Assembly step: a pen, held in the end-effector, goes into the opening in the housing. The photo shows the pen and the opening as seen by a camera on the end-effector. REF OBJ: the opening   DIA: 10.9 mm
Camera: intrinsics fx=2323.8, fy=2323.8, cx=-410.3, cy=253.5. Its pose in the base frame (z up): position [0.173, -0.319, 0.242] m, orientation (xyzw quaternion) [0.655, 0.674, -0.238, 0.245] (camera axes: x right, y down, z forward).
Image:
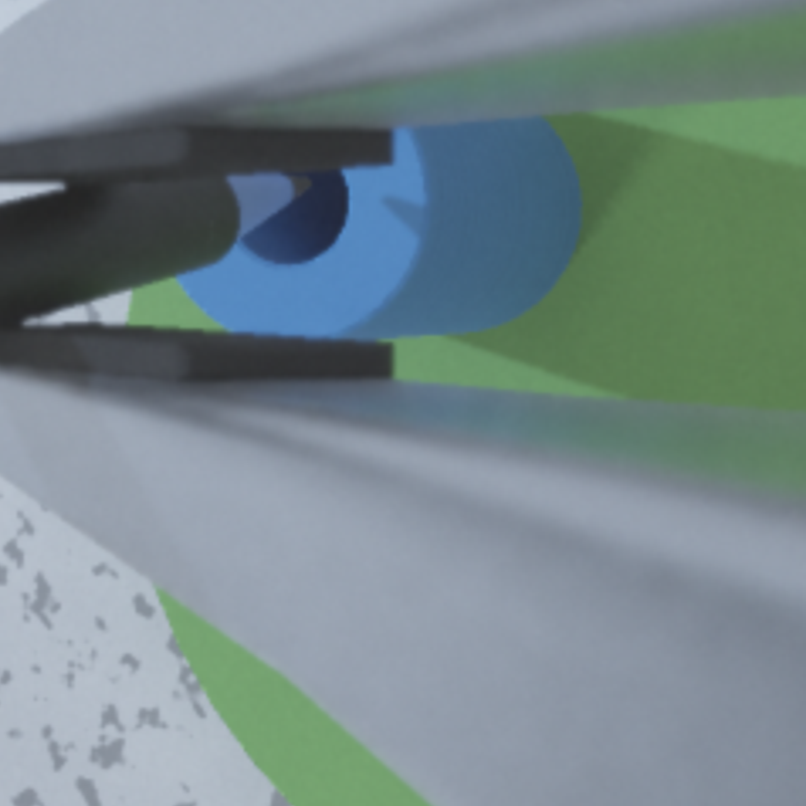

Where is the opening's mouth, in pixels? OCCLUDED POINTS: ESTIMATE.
x=286, y=202

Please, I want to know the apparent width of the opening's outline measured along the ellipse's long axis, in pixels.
126 px

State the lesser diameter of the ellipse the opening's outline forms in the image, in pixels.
120 px

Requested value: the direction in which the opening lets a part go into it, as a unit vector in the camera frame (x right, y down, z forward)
[0.64, 0.00, 0.77]

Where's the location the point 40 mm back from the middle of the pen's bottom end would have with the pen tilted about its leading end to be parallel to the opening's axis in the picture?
x=75, y=170

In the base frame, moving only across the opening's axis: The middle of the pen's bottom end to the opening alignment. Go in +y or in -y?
-y

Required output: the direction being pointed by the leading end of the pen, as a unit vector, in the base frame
[-0.15, 0.08, -0.98]

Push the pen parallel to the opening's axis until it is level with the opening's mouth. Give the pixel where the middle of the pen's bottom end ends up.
x=333, y=184

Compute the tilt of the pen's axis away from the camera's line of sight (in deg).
29°

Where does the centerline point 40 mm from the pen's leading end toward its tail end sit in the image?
x=36, y=255

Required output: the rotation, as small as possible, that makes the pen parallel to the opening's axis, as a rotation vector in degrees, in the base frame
[-5, -9, 0]

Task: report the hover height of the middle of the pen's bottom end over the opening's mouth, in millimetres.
5.7 mm

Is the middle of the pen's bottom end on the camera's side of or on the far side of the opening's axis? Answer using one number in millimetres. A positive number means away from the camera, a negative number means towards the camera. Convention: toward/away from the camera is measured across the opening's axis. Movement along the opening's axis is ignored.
-4.1

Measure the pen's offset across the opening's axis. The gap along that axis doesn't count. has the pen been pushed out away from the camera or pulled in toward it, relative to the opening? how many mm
pulled in toward the camera, 4.1 mm

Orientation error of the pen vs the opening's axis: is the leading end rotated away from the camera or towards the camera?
Towards

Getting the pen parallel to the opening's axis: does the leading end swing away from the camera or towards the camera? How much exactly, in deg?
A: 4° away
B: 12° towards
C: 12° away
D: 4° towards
A

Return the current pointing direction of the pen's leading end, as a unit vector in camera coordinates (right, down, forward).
[0.70, -0.15, 0.70]

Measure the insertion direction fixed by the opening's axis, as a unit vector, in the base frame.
[0.00, 0.00, -1.00]

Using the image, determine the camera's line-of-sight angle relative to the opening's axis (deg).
23°

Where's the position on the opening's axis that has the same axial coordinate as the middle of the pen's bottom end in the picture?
x=258, y=200

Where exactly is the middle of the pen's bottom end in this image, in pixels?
x=306, y=183
